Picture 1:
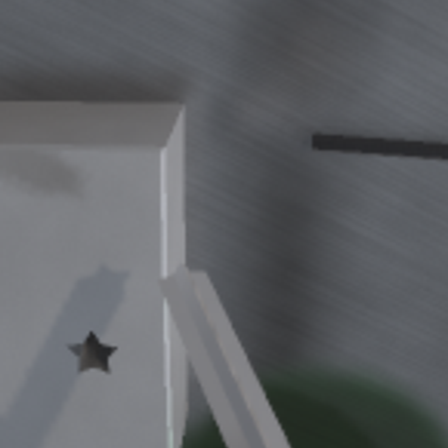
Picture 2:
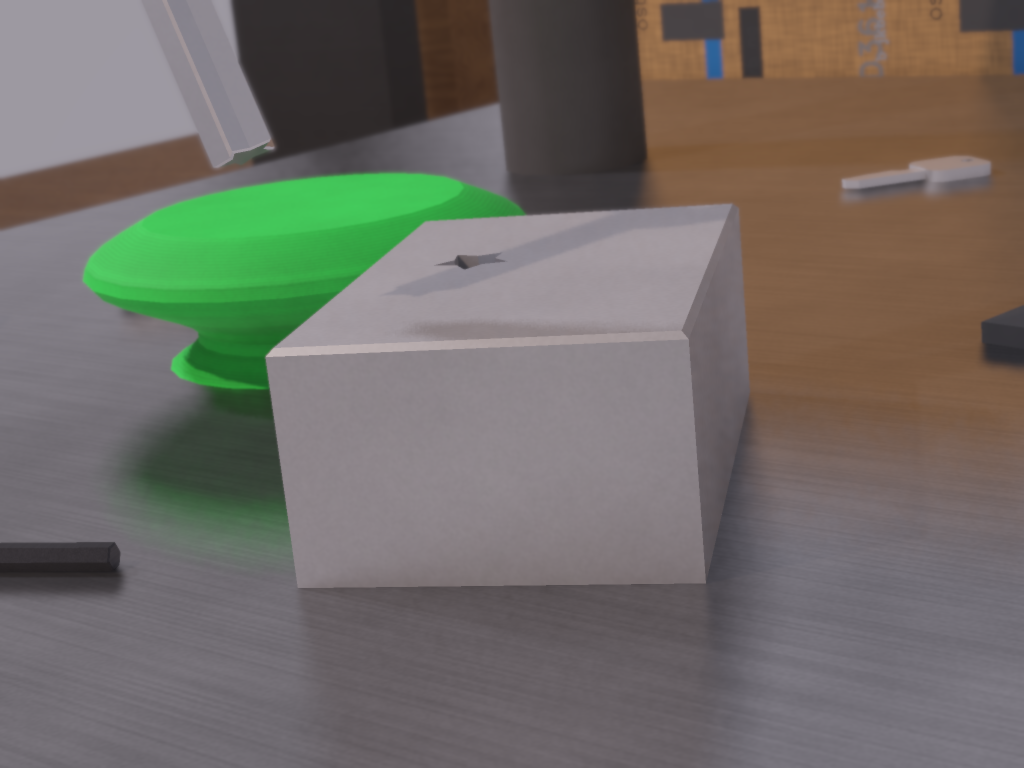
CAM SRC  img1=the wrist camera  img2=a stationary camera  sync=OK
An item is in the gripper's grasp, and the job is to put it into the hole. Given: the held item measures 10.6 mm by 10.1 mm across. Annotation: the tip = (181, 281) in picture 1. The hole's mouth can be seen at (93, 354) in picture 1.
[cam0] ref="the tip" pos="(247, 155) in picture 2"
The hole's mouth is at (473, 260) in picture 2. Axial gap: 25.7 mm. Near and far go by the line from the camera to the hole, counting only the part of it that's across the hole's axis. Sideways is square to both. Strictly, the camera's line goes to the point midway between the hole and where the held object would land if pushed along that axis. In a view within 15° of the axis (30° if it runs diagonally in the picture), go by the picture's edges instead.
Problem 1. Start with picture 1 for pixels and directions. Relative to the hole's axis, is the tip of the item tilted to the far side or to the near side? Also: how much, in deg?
Near side, 7°
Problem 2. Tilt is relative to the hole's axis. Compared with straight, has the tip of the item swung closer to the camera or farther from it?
closer
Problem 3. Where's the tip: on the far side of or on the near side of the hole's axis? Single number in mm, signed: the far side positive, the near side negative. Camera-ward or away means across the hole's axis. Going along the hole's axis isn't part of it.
-40.1
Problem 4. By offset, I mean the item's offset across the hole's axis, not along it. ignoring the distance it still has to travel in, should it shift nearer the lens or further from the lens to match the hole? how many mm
further from the lens, 40.1 mm
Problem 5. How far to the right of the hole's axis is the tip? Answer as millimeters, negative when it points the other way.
14.0
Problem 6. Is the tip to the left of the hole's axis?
No
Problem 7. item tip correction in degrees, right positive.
25
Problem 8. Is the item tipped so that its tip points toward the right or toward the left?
Its tip points toward the left.
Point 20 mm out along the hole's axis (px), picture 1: (77, 396)
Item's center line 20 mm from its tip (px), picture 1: (208, 342)
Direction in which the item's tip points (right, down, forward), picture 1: [-0.37, -0.64, 0.67]
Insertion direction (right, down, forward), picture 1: [-0.02, -0.47, 0.88]
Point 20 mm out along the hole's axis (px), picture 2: (461, 146)
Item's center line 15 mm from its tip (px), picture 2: (209, 68)
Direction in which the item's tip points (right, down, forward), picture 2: [0.40, 0.91, -0.05]
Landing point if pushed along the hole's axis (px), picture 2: (269, 316)
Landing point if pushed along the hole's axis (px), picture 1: (193, 234)
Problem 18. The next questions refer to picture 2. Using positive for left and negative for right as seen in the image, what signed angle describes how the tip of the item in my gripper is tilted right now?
-16°
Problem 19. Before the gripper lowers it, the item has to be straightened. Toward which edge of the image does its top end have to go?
Right
